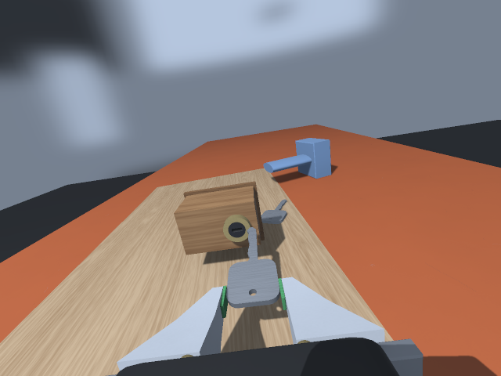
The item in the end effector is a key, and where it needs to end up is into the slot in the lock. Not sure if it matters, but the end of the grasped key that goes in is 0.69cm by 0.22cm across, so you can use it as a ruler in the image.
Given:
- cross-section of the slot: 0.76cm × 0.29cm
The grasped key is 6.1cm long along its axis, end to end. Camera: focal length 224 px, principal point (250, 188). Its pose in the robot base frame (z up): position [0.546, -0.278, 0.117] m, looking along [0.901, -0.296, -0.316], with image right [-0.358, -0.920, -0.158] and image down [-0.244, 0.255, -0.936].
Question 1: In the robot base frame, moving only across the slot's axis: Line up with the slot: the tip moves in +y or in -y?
+y

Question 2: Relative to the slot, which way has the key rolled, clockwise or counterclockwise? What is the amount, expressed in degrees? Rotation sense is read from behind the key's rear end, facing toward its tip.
Hard to tell from this view: somewhere between 9° clockwise and 20° counterclockwise. A closer look or another angle would help.

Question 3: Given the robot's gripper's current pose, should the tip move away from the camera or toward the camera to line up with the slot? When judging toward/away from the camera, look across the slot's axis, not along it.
Away

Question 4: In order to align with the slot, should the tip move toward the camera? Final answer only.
No

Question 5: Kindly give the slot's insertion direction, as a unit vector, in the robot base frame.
[0.93, -0.36, 0.00]

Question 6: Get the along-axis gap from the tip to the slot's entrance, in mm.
1.3 mm

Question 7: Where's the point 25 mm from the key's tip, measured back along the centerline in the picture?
(252, 252)

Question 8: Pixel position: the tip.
(251, 228)

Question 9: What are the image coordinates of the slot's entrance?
(236, 230)

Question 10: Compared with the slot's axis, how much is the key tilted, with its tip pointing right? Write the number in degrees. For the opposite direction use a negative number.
-1

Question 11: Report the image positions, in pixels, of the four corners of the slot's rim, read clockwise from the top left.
(231, 229), (241, 227), (242, 230), (232, 232)

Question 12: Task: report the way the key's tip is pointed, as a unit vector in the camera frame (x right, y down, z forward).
[-0.01, -0.44, 0.90]

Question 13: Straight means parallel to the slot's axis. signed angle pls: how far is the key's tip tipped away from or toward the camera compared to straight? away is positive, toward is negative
-8°

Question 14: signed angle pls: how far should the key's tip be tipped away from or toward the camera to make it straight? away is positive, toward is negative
+8°

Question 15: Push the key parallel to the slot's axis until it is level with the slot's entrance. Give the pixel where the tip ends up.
(251, 227)

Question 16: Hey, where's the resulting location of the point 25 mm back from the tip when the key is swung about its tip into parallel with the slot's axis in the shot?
(251, 248)

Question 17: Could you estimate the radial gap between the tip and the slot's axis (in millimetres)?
10.8 mm
